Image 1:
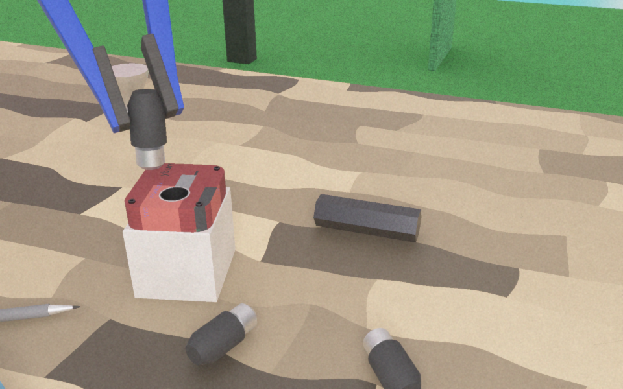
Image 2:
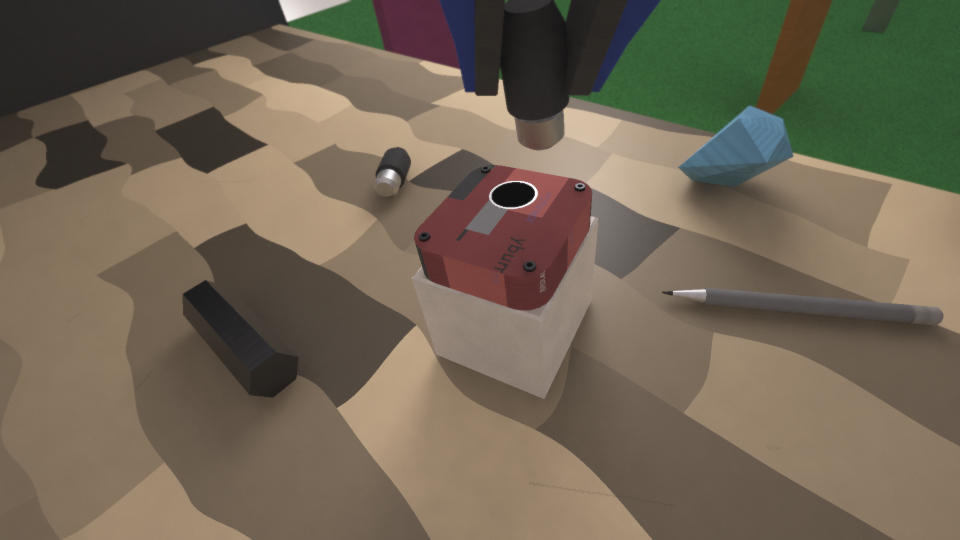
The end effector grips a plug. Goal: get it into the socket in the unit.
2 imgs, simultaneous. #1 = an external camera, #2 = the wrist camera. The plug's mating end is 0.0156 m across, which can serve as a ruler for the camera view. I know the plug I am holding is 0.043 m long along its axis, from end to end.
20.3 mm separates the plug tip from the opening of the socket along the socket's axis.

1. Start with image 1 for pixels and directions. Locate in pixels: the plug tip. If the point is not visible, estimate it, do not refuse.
[151, 166]
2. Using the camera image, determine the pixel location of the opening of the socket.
[174, 193]
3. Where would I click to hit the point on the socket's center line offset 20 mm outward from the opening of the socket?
[170, 163]
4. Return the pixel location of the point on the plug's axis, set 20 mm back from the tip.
[148, 132]
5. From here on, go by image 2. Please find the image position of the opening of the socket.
[513, 194]
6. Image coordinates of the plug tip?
[541, 140]
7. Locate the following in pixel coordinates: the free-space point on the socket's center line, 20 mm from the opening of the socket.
[509, 145]
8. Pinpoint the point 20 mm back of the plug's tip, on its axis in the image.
[535, 84]
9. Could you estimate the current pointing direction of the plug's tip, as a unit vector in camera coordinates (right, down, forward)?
[0.19, 0.62, 0.76]
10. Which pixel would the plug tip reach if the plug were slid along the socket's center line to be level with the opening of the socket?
[542, 190]
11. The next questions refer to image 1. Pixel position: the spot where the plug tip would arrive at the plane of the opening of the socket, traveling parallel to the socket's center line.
[155, 197]
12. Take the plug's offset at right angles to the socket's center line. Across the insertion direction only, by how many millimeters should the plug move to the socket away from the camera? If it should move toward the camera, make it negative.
+1.9 mm
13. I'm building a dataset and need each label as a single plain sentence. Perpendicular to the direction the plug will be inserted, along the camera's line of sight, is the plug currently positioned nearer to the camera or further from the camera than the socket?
It is positioned nearer to the camera.
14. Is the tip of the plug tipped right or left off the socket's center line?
Left
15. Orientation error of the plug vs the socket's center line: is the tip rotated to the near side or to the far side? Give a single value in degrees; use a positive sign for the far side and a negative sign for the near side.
-7
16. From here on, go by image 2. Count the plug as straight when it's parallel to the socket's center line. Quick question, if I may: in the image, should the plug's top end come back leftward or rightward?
It should come back 4° rightward.
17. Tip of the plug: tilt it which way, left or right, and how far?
4° to the left
